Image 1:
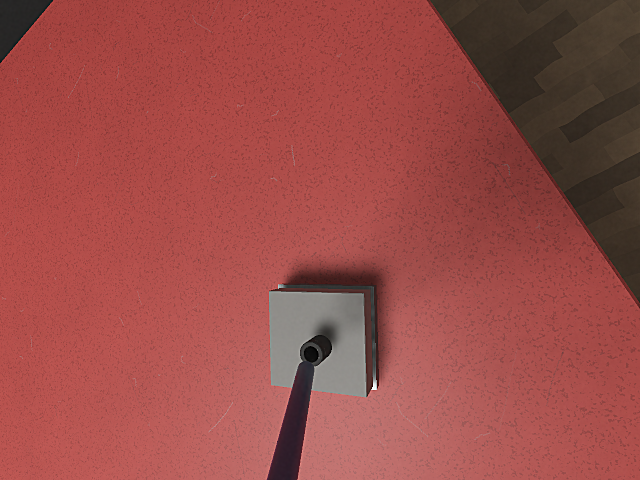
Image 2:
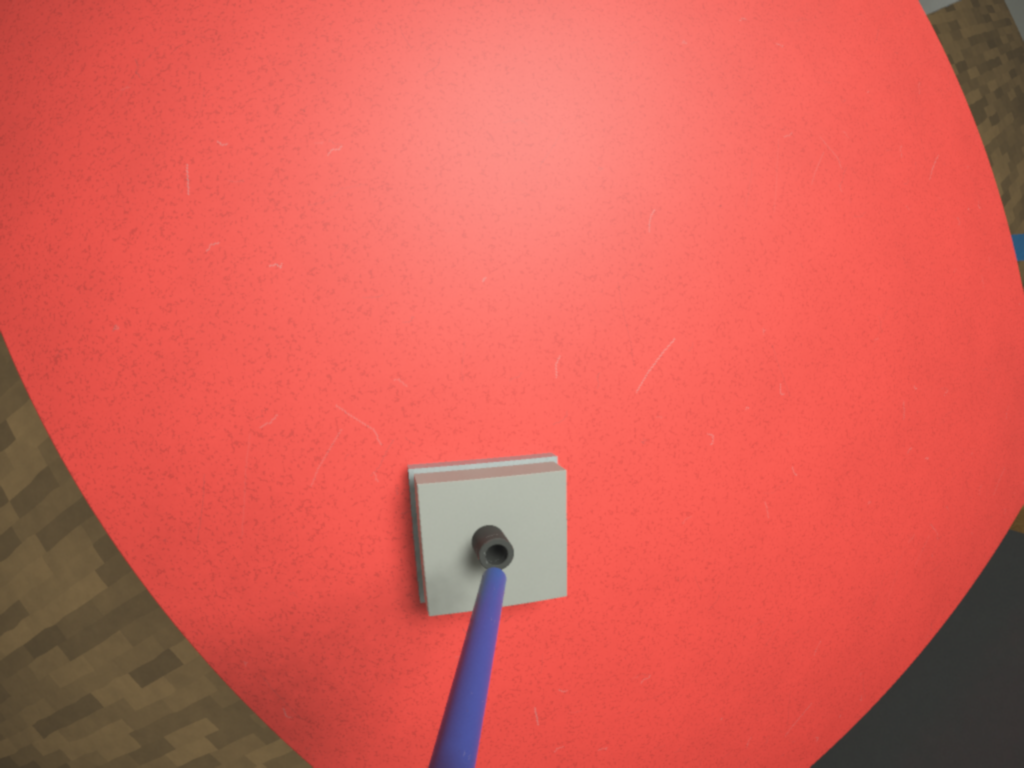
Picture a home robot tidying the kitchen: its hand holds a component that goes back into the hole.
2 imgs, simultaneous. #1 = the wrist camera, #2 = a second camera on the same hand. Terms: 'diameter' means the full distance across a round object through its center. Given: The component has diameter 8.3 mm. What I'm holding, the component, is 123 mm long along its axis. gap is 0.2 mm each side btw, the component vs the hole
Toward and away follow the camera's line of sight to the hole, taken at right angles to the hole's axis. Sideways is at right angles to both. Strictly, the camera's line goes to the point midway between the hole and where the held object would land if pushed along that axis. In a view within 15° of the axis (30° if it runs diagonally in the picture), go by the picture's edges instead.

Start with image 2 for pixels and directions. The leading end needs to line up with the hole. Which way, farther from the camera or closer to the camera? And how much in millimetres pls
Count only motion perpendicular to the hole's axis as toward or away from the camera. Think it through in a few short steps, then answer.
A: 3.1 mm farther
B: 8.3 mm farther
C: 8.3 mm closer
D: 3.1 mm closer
Image 2: leading end at [494, 578], hole at [496, 555]
Image 1: leading end at [306, 369], hole at [311, 354]
Let g be the gap along the axis, d the offset away from image 2's camera, and s the offset to the right in image 2
s ≈ -5.0 mm
In image 2 it looks 6.5 mm out along the axis: 0.45 g + 0.89 d + 0.02 s = 6.5
In image 1 it looks 6.1 mm out along the axis: 0.47 g - 0.22 d + 0.86 s = 6.1
Solving: g = 20.7 mm, d = -3.1 mm
So: A
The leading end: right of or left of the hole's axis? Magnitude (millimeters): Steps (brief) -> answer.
Leading end at [494, 578], hole at [496, 555]
Gap along the axis ≈ 21.0 mm
Pushed straight in, it lands at [481, 555]
Its miss has a component of 13.3 px left
Scale that way ≈ 2.65 px/mm
Offset = 13.3 / 2.65 = 5.0 mm
So: 5.0 mm left
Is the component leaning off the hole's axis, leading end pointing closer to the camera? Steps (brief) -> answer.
Leading end at [494, 578]
50 mm back along its center line: [477, 653]
If it were straight, that would be at [538, 657]
The difference has a component of 27.4 px closer to the camera
At about 3.07 px/mm, that's 27.4 / 3.07 = 8.9 mm
Its tail end leans asin(8.9 / 50) = 10° that way, so its leading end points farther from the camera
So: No
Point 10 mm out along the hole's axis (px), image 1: [303, 359]
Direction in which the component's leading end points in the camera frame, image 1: [0.05, -0.04, 1.00]
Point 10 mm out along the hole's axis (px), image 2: [503, 565]
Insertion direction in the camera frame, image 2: [-0.26, -0.09, 0.96]
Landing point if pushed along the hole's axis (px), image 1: [321, 356]
